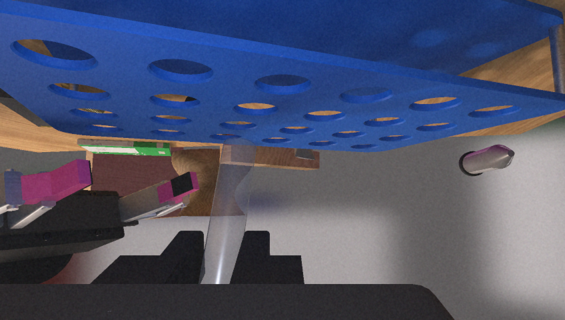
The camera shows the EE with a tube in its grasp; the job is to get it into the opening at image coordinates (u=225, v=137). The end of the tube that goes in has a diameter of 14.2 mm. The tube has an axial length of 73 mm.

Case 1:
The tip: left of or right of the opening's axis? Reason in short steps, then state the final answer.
Tip at [240, 143], opening at [225, 137]
Gap along the axis ≈ 11.0 mm
Pushed straight in, it lands at [240, 118]
Its miss has a component of 14.3 px right
Scale that way ≈ 2.05 px/mm
Offset = 14.3 / 2.05 = 7.0 mm
Answer: right

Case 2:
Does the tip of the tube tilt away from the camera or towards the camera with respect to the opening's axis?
away
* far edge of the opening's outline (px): [226, 140]
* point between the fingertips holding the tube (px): [224, 253]
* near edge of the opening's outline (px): [225, 134]
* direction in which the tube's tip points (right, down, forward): [0.09, -0.92, 0.38]
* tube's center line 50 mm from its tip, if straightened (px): [238, 263]
